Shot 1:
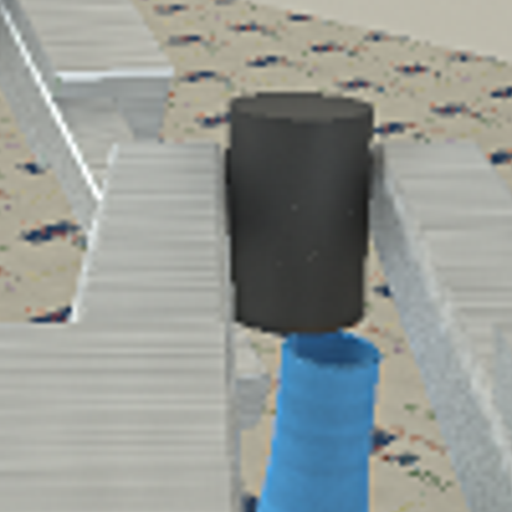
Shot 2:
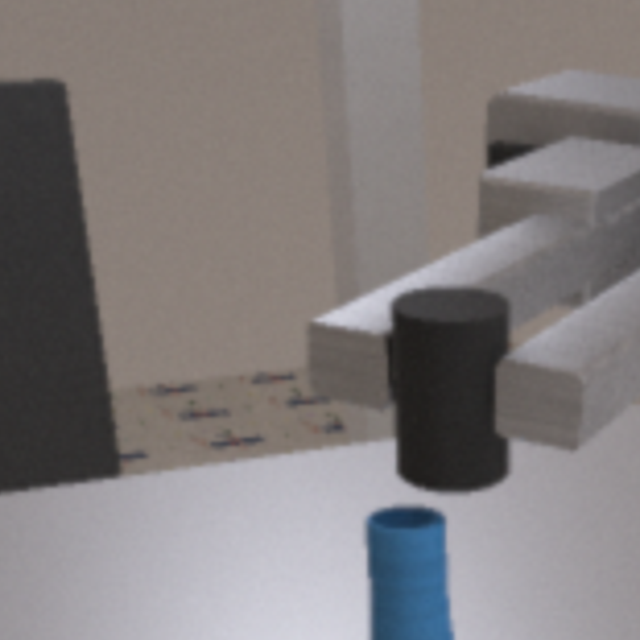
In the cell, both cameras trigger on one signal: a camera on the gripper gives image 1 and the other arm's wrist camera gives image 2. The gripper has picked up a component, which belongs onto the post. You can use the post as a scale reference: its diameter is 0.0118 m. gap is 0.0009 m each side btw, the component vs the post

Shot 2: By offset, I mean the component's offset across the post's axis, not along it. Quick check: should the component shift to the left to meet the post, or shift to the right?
It should shift to the left.
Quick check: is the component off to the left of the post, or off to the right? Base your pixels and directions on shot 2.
It's off to the right.
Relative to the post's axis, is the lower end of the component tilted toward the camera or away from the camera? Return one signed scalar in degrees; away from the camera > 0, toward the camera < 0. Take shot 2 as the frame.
5.3
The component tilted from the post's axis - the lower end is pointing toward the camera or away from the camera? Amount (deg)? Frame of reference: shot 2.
away, 5.3°
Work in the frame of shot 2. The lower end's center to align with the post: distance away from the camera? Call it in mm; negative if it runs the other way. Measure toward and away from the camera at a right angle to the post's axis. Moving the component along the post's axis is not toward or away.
-1.9
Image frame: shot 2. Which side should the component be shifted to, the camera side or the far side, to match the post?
The camera side, 1.9 mm.
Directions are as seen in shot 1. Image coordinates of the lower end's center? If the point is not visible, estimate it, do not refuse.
[293, 313]
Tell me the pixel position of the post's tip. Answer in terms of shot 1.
[331, 347]
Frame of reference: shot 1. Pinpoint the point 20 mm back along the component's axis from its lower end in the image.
[299, 143]
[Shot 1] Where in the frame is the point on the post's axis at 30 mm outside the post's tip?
[359, 106]
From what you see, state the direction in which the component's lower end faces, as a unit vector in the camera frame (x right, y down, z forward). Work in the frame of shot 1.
[-0.02, 0.98, 0.19]
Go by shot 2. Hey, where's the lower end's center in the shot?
[453, 471]
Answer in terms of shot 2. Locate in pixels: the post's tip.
[405, 517]
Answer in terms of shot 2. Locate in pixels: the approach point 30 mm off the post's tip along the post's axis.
[394, 307]
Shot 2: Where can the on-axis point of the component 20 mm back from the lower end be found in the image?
[451, 335]
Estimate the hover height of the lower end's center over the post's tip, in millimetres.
6.1 mm
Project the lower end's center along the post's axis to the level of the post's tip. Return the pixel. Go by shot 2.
[454, 512]
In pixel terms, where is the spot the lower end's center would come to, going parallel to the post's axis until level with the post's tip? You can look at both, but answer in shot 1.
[288, 362]
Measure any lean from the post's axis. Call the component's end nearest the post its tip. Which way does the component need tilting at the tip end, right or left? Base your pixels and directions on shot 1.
Left
